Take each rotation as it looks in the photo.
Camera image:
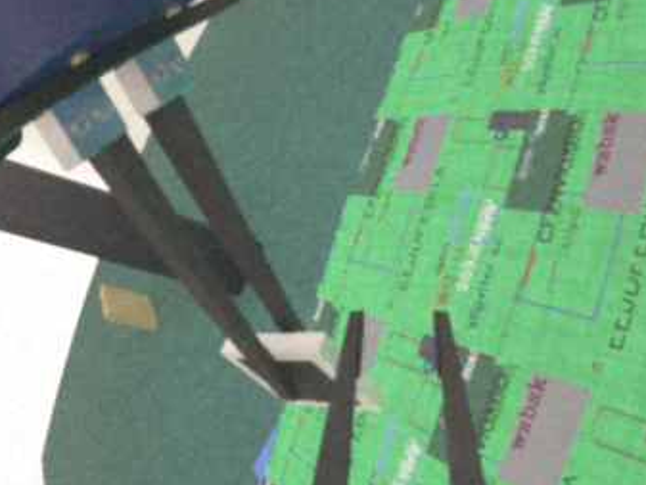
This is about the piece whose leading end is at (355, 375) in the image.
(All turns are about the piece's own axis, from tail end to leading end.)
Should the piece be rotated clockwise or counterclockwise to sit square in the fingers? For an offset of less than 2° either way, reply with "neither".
Clockwise

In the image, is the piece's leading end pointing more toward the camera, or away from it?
Toward
